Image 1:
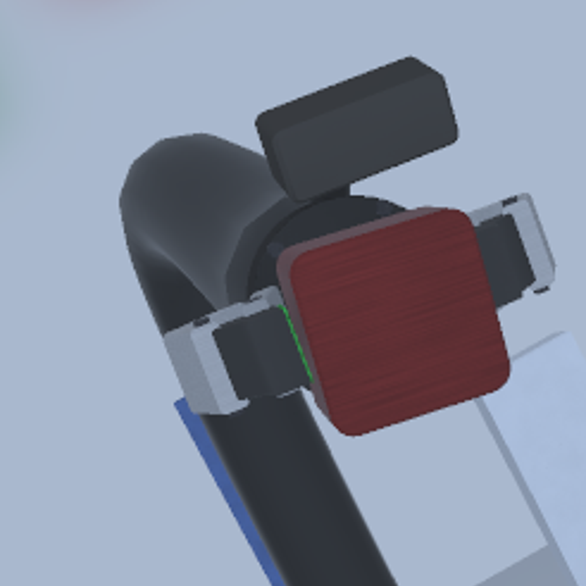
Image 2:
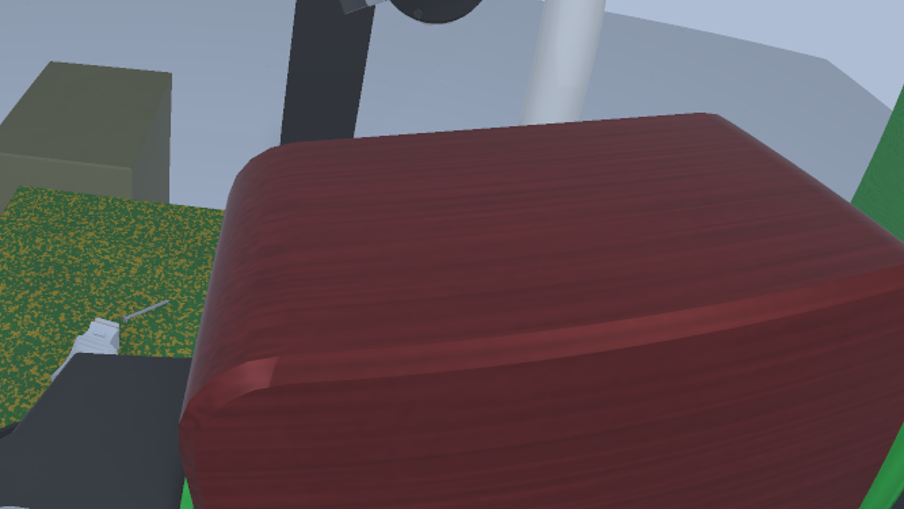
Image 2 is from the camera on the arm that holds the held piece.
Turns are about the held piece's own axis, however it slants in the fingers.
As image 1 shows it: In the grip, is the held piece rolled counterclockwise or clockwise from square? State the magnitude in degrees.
4° clockwise
